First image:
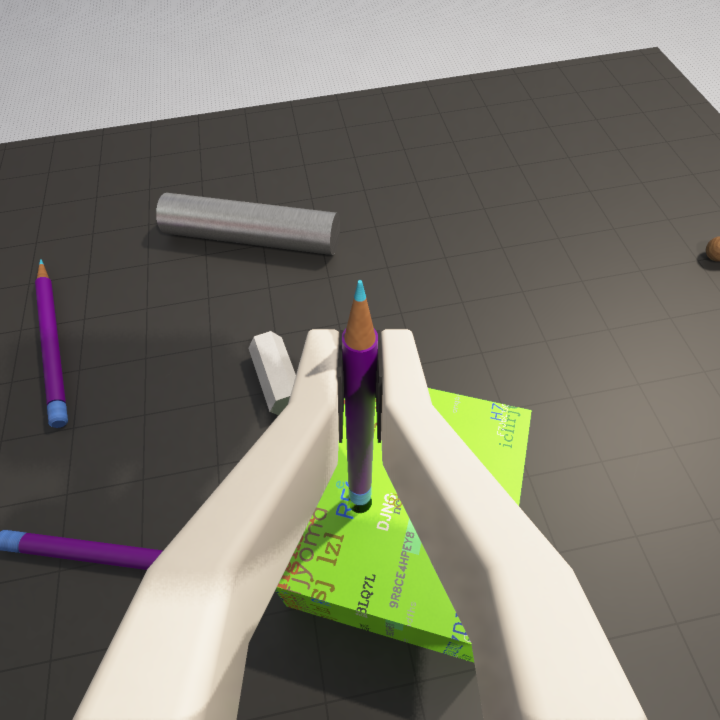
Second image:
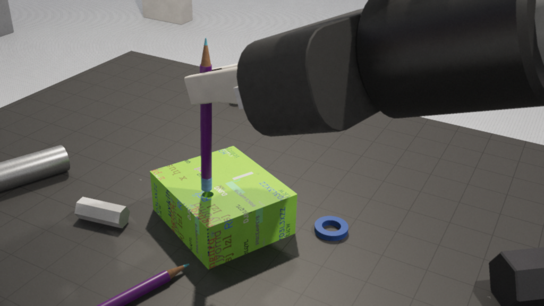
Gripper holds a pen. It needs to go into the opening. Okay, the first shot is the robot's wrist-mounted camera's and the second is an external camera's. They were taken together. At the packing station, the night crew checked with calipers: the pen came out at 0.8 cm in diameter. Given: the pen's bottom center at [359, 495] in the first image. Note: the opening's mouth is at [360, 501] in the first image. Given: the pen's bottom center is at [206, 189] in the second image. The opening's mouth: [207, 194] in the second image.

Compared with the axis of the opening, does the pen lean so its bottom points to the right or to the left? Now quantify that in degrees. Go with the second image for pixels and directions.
1.4° left

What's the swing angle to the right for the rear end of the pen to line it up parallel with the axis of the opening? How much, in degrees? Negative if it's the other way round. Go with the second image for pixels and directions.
-1.4

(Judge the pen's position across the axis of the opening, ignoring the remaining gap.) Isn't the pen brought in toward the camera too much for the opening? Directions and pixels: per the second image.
No

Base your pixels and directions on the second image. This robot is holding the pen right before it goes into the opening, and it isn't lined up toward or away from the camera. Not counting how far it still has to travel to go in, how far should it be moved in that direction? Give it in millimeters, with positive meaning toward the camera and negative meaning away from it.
+0.9 mm

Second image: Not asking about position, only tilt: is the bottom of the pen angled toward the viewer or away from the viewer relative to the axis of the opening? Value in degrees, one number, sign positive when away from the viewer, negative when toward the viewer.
-1.8

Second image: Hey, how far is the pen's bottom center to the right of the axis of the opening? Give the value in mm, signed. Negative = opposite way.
-0.8

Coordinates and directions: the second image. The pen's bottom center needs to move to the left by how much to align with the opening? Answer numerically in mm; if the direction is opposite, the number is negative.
-0.8

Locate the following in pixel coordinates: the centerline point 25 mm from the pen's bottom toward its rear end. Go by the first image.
[359, 466]

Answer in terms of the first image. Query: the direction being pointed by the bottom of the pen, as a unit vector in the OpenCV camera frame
[0.00, 0.56, 0.83]

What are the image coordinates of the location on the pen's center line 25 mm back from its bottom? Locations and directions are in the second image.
[206, 159]

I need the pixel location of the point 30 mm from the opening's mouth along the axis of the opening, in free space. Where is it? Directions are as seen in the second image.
[206, 158]

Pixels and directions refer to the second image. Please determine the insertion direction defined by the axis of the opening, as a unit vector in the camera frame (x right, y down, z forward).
[-0.02, 0.87, 0.49]

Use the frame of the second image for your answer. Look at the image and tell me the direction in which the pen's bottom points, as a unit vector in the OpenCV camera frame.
[-0.05, 0.89, 0.46]

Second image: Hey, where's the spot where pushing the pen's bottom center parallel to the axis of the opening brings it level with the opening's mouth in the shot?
[206, 193]

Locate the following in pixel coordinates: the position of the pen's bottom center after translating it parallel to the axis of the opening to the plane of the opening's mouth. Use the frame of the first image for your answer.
[360, 498]
